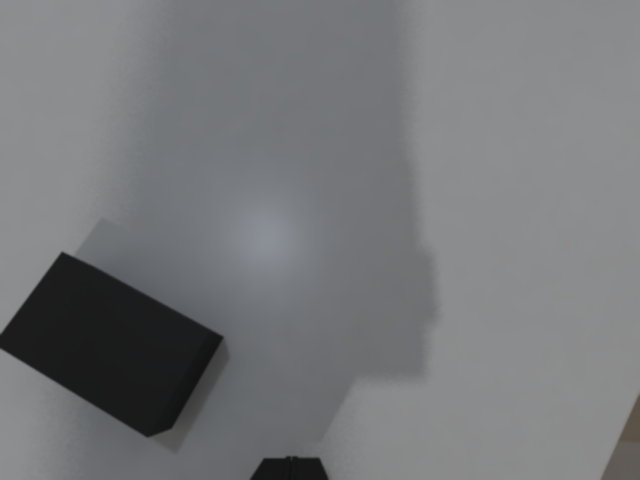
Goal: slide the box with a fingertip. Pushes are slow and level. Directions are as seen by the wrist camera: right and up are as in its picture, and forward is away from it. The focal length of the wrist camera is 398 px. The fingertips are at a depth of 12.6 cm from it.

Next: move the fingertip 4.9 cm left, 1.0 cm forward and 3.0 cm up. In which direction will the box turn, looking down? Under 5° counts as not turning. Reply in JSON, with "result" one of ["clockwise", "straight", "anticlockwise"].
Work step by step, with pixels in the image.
The push goes from (292, 471) to (152, 365).
In the image, it goes mostly left.
The center of mass is at (116, 340).
The push's line passes through the center of mass.
Pushing left, through the center of mass, slides it with almost no turn.
Answer: {"result": "straight"}
